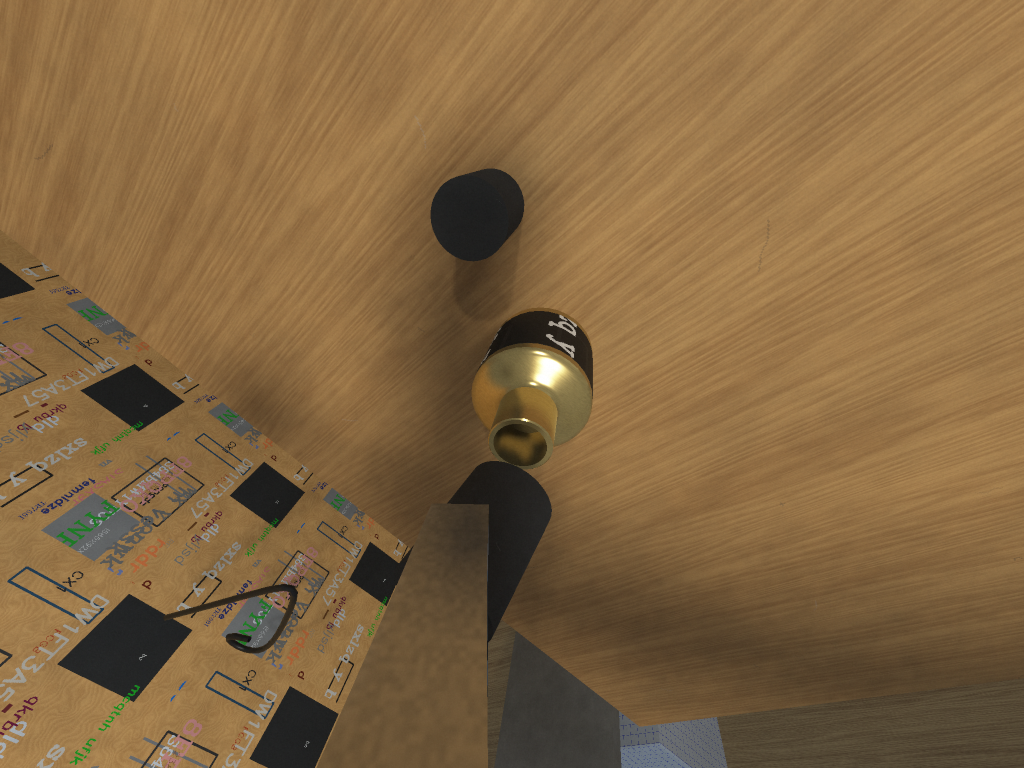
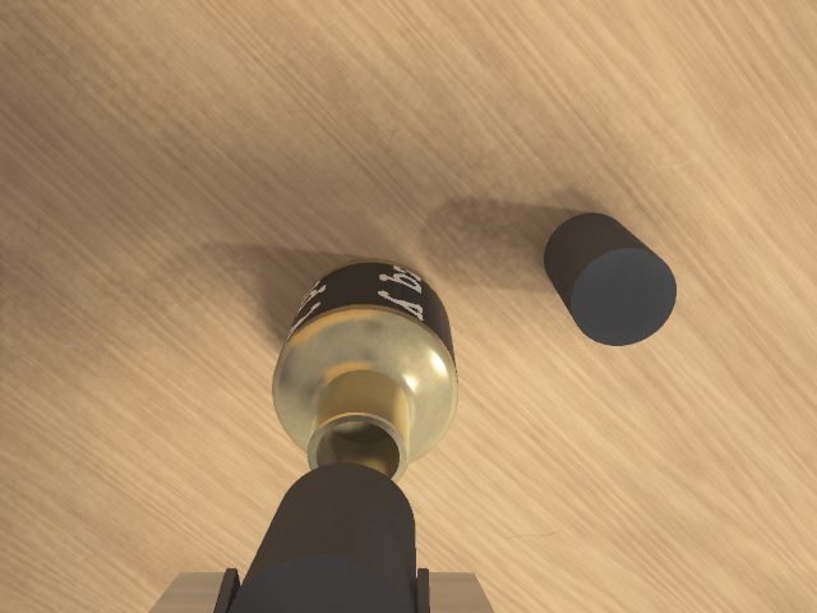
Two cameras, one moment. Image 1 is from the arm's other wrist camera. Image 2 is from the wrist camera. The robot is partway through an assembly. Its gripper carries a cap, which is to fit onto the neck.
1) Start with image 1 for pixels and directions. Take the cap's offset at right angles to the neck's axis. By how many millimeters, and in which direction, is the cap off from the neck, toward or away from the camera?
1 mm away from the camera
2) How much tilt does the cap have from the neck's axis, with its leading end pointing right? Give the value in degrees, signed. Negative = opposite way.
16
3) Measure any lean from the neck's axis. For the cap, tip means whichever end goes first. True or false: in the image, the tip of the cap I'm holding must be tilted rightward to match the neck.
False
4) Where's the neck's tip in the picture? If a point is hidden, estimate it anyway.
[519, 445]
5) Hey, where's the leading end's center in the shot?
[509, 496]
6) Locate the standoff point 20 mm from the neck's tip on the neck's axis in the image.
[507, 495]
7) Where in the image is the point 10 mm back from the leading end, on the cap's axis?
[491, 525]
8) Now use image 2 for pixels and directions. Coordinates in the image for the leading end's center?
[345, 529]
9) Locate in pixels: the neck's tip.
[357, 457]
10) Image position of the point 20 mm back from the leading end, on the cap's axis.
[331, 596]
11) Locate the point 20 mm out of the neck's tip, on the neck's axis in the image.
[349, 529]
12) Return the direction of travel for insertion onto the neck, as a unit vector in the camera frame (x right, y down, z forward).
[0.00, -0.38, 0.93]
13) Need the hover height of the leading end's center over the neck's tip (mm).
20 mm
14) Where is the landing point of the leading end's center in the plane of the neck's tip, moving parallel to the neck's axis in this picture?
[354, 459]
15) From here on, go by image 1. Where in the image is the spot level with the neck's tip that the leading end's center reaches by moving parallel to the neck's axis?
[521, 447]
